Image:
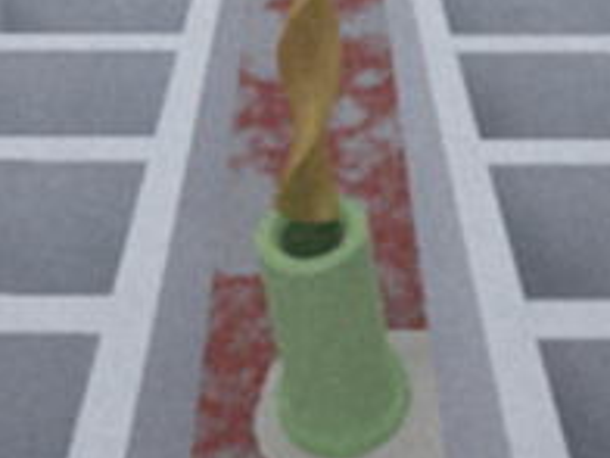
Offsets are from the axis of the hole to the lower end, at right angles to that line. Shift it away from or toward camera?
Toward
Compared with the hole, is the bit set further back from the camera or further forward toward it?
Further back
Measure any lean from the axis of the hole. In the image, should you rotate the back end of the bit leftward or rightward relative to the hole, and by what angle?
Leftward, 11°
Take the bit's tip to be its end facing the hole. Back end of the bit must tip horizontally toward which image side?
Left
